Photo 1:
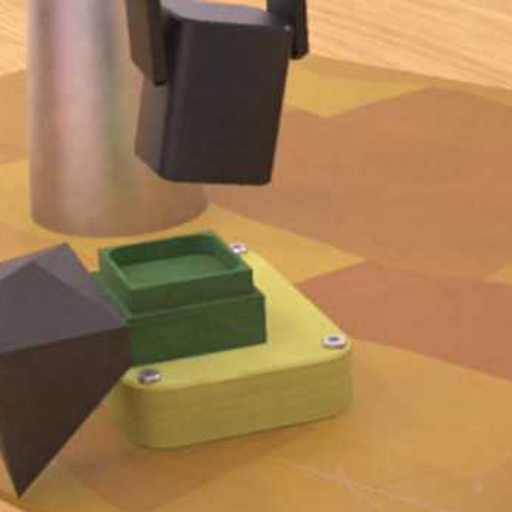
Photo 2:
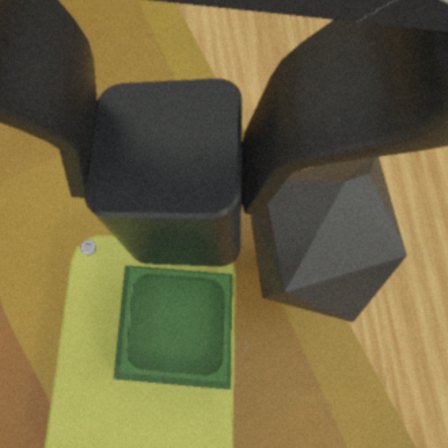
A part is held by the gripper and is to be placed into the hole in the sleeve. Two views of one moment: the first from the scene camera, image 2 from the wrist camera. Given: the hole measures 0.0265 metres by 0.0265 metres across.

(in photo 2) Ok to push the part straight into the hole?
Not yet. Tilt the part's back end 11.2° right, pivoting on its lower end. Shift the part 0.9 mm left and 22.4 mm toward the bottom of the picture. Then guide it straight in.
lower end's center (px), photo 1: (201, 168)
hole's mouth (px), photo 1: (173, 258)
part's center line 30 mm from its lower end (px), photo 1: (220, 29)
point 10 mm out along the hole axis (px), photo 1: (170, 218)
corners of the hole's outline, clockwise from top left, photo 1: (103, 249), (209, 232), (246, 268), (134, 287)
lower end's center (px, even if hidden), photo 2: (185, 213)
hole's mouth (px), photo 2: (176, 322)
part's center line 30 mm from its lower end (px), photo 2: (165, 153)
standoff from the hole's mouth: 28.1 mm
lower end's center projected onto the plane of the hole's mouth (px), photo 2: (177, 245)
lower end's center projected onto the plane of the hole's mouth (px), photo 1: (207, 290)
